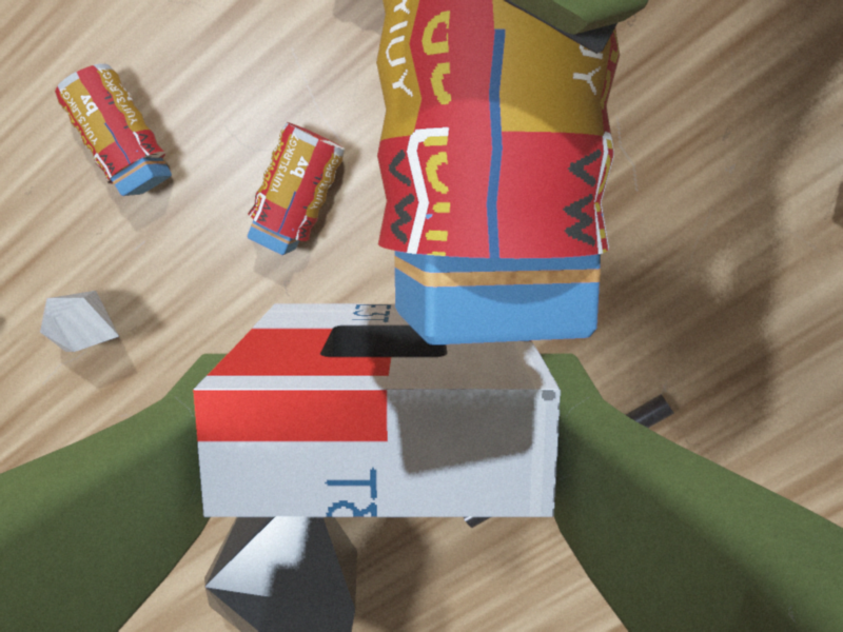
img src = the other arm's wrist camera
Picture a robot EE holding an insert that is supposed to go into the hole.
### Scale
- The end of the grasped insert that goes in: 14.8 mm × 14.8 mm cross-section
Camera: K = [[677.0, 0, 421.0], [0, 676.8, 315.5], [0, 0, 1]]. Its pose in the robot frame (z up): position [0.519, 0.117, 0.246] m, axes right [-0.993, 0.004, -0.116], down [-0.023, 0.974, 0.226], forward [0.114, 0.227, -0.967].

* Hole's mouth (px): [386, 339]
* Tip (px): [487, 324]
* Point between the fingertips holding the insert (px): [486, 28]
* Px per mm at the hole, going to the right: 7.1
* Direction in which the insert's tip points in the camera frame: [0.00, 0.98, 0.19]
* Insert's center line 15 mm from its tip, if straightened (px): [491, 155]
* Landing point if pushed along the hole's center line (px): [484, 433]
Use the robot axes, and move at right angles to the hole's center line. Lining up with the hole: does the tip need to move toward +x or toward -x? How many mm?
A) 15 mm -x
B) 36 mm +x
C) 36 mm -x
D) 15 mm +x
D
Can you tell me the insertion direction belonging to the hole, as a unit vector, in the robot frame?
[0.01, 1.00, -0.01]
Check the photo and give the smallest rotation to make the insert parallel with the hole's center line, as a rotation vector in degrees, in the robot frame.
[-3, 0, 0]
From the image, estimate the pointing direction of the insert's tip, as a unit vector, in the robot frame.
[0.00, 1.00, 0.04]
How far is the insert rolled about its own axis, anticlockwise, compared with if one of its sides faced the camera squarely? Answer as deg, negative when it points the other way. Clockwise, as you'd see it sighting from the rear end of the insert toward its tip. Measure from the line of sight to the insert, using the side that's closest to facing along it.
18
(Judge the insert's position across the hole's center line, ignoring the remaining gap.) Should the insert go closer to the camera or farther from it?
Farther
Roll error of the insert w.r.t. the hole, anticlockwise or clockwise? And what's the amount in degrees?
Anticlockwise, 12°
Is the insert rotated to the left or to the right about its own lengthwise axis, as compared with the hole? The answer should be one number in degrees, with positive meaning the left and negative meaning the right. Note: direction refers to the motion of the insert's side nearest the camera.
-12
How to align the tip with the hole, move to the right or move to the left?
Left
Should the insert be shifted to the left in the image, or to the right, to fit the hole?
It should be shifted to the left.
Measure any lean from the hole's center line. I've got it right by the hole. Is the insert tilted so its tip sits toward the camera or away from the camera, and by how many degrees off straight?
Tip toward the camera, 3°
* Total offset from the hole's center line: 34 mm
